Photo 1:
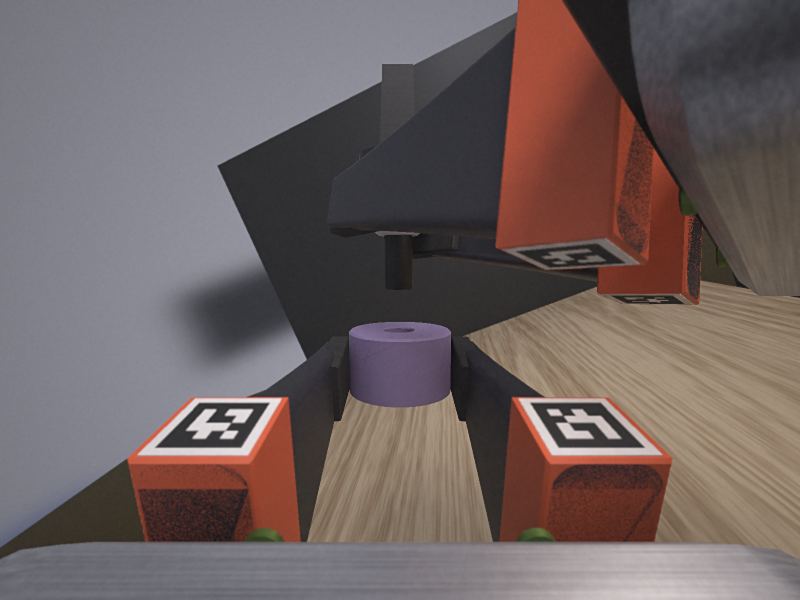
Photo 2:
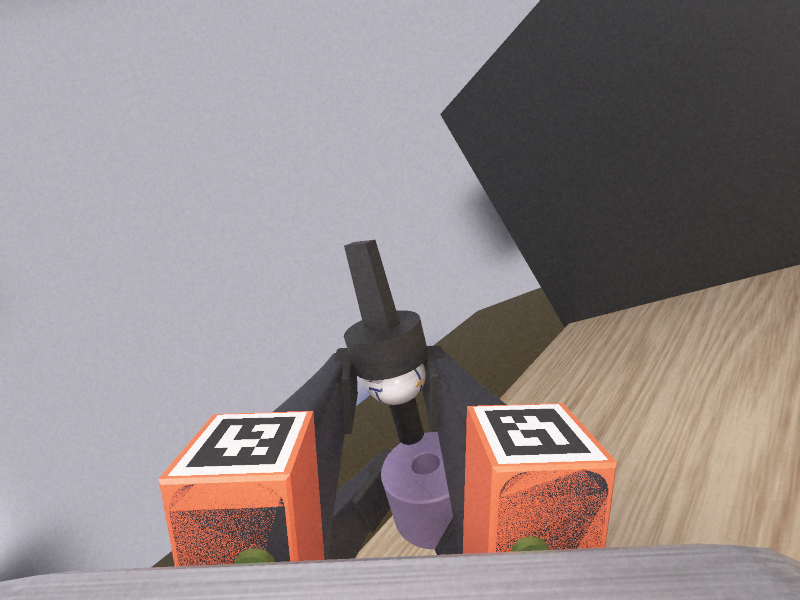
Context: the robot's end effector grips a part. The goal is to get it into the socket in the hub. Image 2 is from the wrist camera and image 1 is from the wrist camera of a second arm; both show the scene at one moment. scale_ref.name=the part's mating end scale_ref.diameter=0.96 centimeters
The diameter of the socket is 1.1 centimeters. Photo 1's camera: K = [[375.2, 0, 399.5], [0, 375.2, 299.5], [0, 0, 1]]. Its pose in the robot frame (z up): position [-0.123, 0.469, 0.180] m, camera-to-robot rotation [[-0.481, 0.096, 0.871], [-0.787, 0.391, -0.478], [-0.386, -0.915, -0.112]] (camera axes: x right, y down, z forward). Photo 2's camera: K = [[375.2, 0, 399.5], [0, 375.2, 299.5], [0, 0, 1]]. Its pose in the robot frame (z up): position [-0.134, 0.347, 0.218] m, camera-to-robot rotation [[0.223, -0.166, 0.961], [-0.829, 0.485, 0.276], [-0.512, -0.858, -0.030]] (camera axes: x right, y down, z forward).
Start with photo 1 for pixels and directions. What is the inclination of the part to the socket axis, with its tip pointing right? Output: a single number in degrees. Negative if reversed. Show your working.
Tip at [398, 288]
50 mm back along its center line: [397, 139]
If it were straight, that would be at [398, 139]
The difference has a component of 0.4 px left
At about 2.99 px/mm, that's 0.4 / 2.99 = 0.1 mm
Its back end leans asin(0.1 / 50) = 0° that way
So: 0

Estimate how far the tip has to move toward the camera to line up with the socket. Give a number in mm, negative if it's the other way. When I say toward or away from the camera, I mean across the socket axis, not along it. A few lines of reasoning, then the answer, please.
Photo 1: tip at [398, 288], socket at [398, 329]
Photo 2: tip at [411, 436], socket at [425, 462]
Let g be the gap along the axis, d the offset away from photo 1's camera, and s the offset to the right in photo 1
s ≈ -0.1 mm
In photo 1 it looks 14.1 mm out along the axis: 0.98 g + 0.18 d = 14.1
In photo 2 it looks -2.5 mm across the axis (right is positive): 0.73 d + 0.68 s = -2.5
Solving: g = 15.0 mm, d = -3.3 mm
So: -3.3

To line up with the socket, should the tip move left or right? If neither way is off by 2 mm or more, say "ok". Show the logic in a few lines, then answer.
Tip at [398, 288], socket at [398, 329]
Gap along the axis ≈ 14.9 mm
Pushed straight in, it lands at [398, 331]
Its miss has a component of 0.2 px left
Scale that way ≈ 2.81 px/mm
Offset = 0.2 / 2.81 = 0.1 mm
So: ok
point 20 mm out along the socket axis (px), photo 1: [398, 273]
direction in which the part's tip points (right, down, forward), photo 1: [0.00, 1.00, 0.10]
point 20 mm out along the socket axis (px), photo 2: [414, 419]
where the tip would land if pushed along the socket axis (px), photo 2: [420, 468]
